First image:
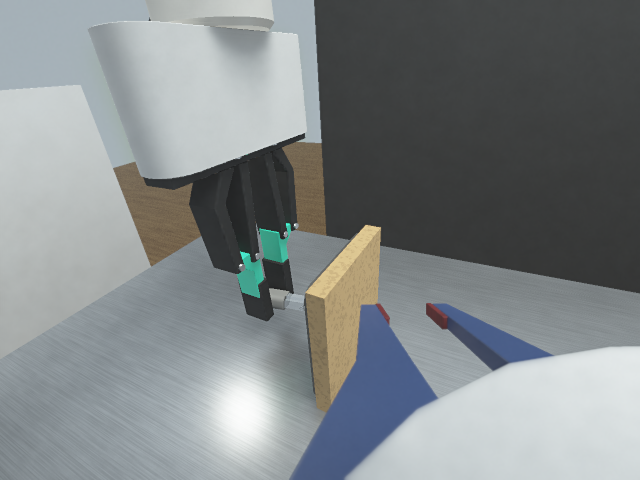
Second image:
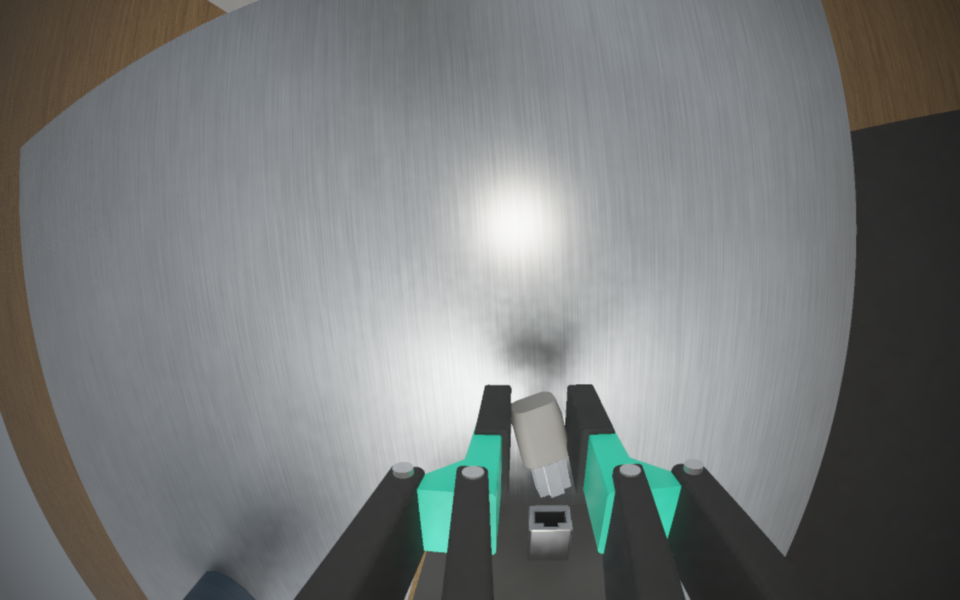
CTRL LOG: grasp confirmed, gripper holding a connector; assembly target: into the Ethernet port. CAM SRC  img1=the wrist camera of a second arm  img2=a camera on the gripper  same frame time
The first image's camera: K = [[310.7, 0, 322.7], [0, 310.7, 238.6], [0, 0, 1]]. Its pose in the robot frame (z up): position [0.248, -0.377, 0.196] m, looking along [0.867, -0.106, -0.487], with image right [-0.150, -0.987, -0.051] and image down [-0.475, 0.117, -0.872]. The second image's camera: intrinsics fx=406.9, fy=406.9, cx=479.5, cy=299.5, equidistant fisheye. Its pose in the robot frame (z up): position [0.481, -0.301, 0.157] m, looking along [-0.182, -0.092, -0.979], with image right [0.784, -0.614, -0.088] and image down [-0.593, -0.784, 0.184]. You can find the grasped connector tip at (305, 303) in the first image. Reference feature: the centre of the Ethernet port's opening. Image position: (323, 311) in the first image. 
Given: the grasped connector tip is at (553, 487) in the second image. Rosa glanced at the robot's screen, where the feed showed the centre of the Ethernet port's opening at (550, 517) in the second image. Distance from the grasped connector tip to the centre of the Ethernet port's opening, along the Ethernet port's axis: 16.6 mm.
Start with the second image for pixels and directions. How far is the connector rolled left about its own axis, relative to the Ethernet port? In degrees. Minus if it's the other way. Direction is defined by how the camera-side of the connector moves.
-15.0

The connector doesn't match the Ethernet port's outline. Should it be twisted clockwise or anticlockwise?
clockwise

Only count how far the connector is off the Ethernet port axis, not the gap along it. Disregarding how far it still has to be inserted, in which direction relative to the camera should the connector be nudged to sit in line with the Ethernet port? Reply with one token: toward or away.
away

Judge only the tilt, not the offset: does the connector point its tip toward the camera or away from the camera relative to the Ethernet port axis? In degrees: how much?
away, 4.1 degrees

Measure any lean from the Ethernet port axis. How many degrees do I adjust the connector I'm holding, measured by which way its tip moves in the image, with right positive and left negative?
-13.5°

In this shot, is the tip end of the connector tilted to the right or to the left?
It's tilted to the right.
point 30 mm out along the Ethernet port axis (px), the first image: (291, 300)
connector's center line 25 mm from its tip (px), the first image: (275, 298)
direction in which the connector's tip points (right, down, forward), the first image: [0.97, 0.12, -0.22]
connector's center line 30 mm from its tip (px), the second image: (537, 420)
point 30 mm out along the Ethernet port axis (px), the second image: (555, 454)
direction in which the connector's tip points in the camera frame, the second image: [0.26, 0.95, 0.20]
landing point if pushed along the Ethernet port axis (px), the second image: (550, 520)
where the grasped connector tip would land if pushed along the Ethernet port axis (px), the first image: (323, 309)

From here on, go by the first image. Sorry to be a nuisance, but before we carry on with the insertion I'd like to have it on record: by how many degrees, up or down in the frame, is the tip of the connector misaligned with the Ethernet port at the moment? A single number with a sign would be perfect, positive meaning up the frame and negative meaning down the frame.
+8.3°

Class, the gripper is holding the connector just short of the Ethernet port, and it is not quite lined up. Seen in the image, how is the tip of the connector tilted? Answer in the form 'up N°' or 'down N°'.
up 8.3°
